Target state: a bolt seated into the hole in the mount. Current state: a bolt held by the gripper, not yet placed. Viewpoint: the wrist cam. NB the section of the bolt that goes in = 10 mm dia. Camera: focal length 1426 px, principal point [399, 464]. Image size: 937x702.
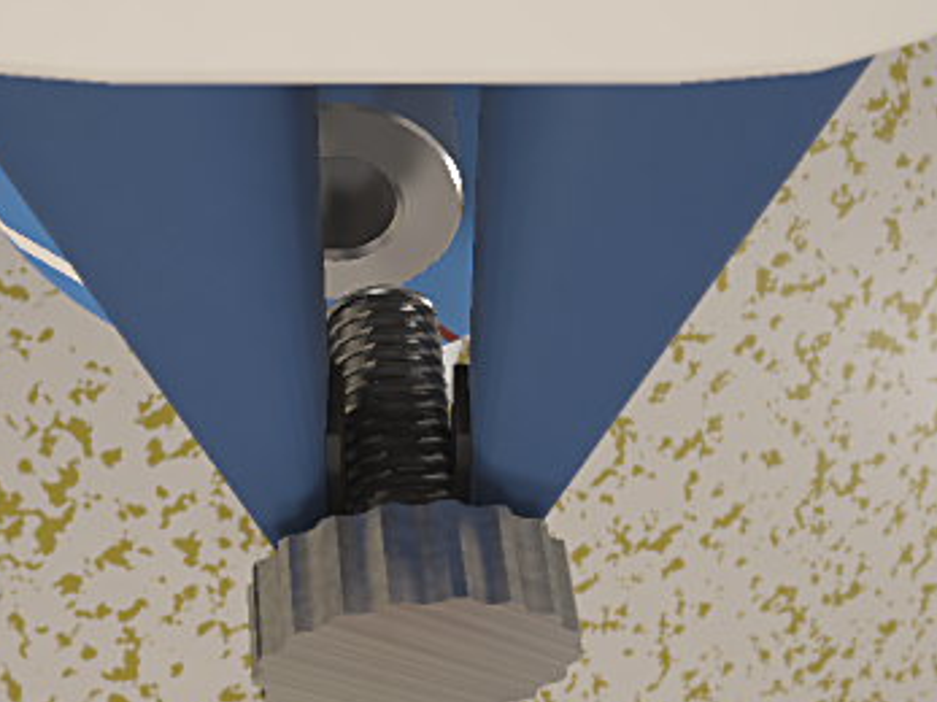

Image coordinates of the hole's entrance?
[336, 210]
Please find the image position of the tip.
[378, 318]
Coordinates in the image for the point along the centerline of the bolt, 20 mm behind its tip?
[403, 532]
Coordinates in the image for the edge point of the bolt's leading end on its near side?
[378, 283]
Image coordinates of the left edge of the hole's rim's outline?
[276, 212]
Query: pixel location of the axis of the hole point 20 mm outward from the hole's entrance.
[340, 381]
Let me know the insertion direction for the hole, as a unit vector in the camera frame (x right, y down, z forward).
[-0.04, -0.77, 0.63]
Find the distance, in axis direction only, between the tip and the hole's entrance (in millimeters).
10.5
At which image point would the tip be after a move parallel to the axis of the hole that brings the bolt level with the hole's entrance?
[374, 233]
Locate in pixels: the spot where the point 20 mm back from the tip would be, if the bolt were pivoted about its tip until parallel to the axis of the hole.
[387, 509]
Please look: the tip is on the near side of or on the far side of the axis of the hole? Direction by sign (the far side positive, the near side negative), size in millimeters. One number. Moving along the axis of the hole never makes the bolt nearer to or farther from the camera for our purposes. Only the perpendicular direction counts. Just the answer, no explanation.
2.7
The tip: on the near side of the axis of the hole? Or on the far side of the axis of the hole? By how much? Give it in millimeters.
2.7 mm to the far side
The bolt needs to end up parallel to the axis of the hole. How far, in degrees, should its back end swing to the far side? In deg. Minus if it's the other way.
-9
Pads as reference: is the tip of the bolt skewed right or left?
Left
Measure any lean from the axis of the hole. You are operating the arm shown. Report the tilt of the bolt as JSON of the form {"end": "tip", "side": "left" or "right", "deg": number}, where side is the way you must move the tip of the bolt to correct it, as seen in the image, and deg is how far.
{"end": "tip", "side": "right", "deg": 3}
